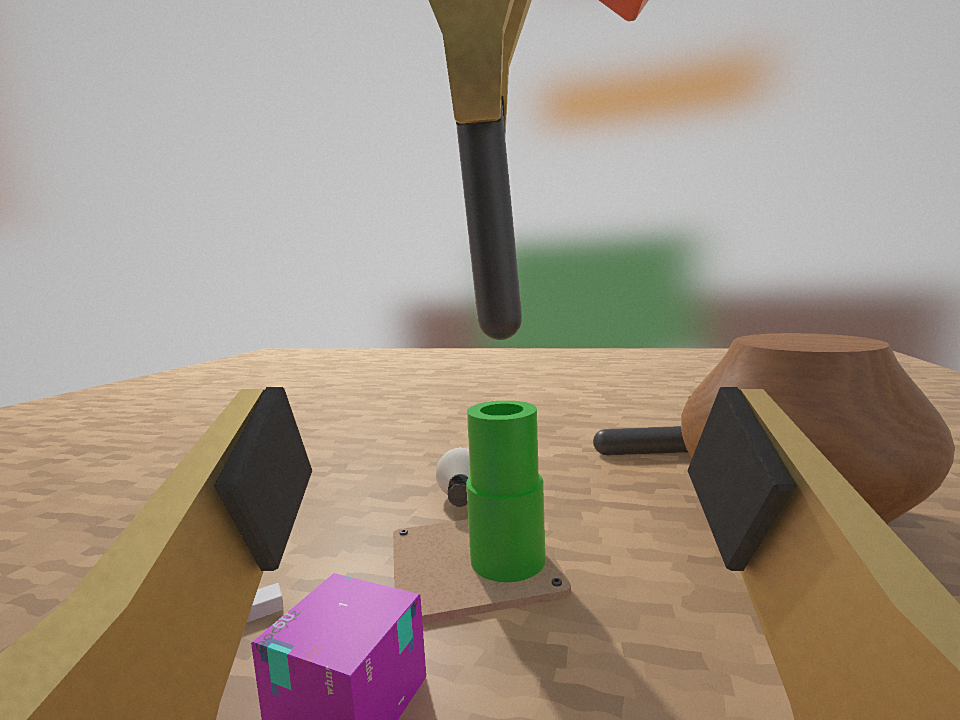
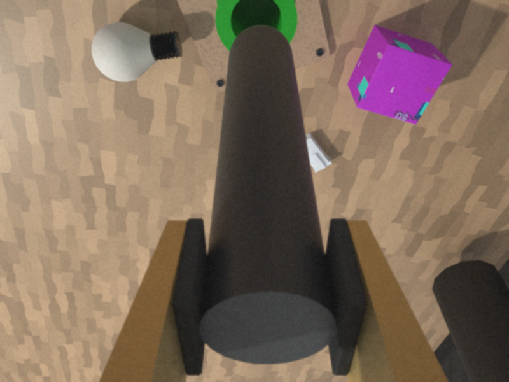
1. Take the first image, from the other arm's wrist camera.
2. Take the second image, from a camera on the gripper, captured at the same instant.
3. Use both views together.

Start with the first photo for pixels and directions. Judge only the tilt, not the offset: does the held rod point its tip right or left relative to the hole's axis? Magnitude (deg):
3.5 degrees right
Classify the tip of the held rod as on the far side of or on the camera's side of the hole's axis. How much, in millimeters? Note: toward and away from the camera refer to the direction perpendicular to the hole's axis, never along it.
1 mm to the camera's side
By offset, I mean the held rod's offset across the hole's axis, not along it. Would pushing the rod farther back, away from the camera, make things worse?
No
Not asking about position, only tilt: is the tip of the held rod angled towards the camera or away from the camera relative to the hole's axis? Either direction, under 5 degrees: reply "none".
none
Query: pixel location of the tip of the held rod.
(502, 339)
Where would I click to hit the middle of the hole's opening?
(501, 409)
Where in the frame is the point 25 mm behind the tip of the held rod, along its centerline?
(496, 281)
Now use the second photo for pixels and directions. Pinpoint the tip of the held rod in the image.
(260, 46)
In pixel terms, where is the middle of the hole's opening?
(256, 21)
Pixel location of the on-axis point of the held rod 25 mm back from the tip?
(261, 83)
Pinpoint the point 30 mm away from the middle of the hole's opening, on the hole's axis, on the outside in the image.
(256, 49)
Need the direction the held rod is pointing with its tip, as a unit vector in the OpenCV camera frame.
[0.00, -0.66, 0.75]
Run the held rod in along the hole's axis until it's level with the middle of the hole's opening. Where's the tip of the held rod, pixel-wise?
(259, 17)
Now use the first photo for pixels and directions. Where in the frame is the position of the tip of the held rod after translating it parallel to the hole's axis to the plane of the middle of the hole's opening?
(504, 410)
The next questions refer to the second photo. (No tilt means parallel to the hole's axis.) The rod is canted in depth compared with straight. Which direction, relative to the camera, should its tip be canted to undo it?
Away from the camera
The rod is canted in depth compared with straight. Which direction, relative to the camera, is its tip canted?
Toward the camera
